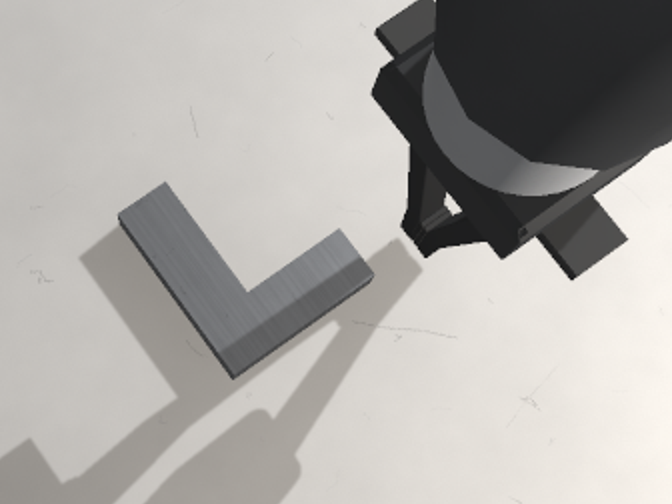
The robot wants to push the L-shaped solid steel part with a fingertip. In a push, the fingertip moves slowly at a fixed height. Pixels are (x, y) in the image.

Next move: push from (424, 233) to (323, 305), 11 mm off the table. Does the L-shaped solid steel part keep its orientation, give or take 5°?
No
